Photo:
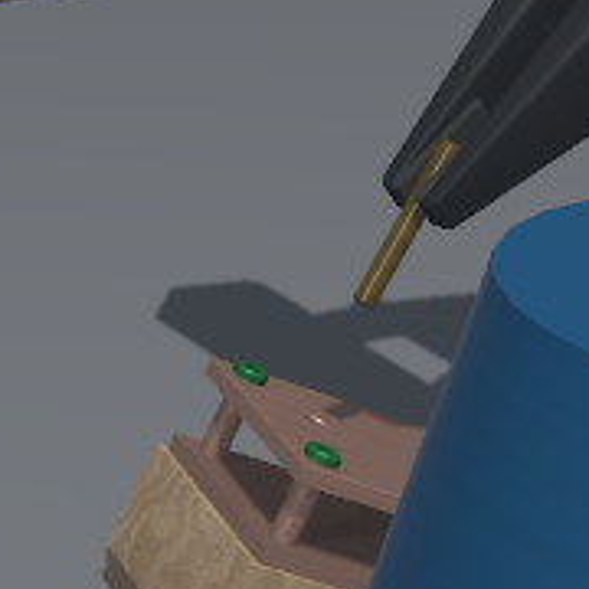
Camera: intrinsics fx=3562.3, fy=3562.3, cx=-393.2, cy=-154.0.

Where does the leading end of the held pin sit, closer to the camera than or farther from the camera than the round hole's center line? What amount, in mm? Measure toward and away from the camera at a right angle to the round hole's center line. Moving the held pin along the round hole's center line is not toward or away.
Hard to tell from this view: probably between 9.0 mm closer and 1.0 mm farther. A closer look or another angle would help.
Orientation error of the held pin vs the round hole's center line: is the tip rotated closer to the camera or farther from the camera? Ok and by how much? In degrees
closer, 13°
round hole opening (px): (316, 421)
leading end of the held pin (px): (362, 304)
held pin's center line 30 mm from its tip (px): (445, 157)
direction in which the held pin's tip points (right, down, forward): [-0.50, 0.87, -0.02]
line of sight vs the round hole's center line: 76°
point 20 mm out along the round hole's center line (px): (364, 324)
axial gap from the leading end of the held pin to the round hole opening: 24.6 mm
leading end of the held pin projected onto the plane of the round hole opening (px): (303, 425)
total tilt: 14°
